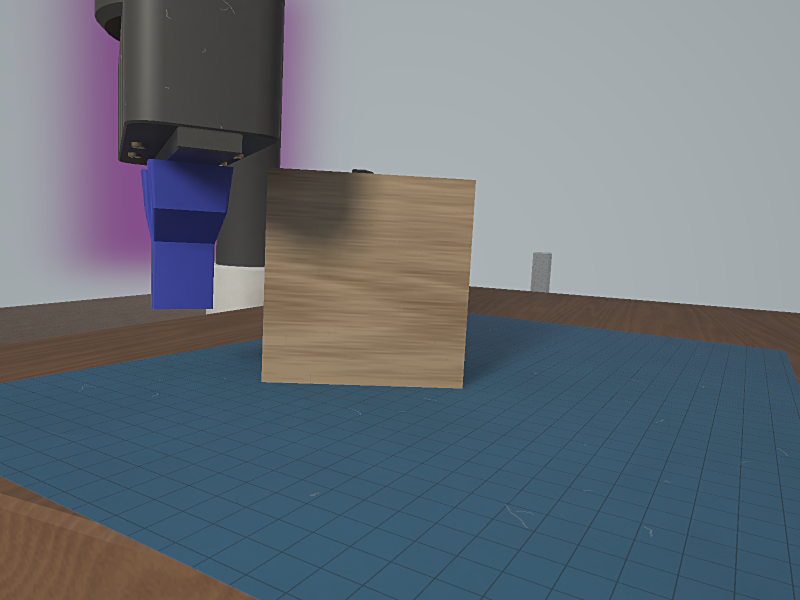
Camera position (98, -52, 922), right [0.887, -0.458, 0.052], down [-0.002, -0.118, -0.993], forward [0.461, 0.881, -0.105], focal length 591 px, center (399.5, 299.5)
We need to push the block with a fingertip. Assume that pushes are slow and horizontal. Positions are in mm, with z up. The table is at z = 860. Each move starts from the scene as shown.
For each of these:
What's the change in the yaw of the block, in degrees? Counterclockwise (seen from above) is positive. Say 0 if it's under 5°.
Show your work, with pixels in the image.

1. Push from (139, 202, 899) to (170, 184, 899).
Center of mass: (366, 276)
Path: (203, 281) to (290, 286)
Looking along the push, its line passes 27 mm right of the center of mass.
Pushing on the right turns it counterclockwise.
Answer: 20

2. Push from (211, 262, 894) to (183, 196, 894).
Center of mass: (366, 276)
Path: (319, 283) to (310, 296)
Looking along the push, its line passes 25 mm right of the center of mass.
Pushing on the right turns it counterclockwise.
Answer: 57
